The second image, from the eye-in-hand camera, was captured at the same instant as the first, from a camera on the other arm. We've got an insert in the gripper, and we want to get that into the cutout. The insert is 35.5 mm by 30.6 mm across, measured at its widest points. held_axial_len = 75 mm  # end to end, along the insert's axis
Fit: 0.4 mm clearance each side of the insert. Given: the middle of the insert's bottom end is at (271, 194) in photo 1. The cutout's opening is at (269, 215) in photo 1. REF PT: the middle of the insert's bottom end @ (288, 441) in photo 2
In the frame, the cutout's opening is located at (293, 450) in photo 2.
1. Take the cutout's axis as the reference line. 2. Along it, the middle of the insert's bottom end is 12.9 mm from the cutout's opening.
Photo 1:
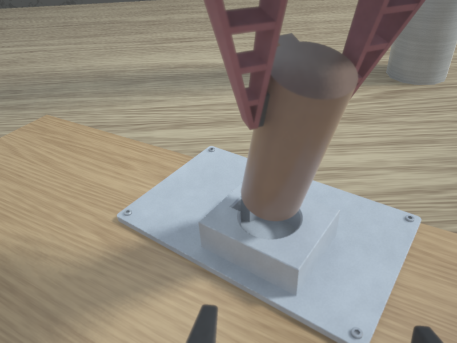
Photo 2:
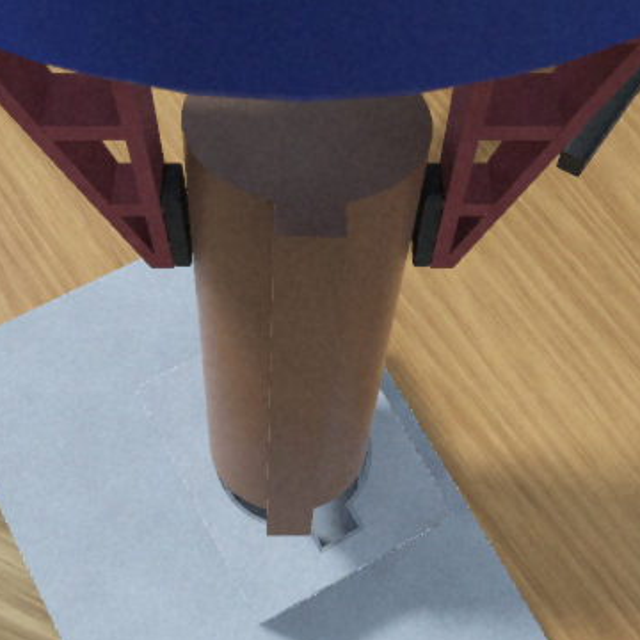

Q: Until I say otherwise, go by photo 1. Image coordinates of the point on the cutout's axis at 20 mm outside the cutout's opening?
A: (270, 184)

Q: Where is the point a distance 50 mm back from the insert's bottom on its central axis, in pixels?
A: (295, 122)

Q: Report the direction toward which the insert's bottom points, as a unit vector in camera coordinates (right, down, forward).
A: [-0.09, 0.60, 0.79]

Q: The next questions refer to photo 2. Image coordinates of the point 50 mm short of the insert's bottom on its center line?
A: (298, 262)

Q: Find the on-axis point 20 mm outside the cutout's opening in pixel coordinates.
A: (296, 428)

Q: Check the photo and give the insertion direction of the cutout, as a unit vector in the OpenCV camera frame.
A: [-0.04, 0.25, 0.97]

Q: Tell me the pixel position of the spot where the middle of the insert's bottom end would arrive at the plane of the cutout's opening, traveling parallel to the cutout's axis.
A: (286, 454)

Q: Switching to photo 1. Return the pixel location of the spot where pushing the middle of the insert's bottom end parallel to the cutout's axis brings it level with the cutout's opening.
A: (271, 213)

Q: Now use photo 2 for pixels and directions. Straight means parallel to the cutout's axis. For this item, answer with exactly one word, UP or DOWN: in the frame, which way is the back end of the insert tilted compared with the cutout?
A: UP

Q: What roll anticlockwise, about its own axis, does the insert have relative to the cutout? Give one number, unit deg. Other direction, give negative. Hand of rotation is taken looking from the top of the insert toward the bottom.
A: -29

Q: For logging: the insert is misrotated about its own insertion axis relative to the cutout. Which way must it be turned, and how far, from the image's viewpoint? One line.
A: counterclockwise 29 degrees

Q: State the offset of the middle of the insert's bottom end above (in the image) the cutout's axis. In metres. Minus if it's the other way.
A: -0.001

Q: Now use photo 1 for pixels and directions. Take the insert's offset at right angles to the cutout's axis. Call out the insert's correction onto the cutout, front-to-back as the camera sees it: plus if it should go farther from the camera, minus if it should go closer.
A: -2 mm
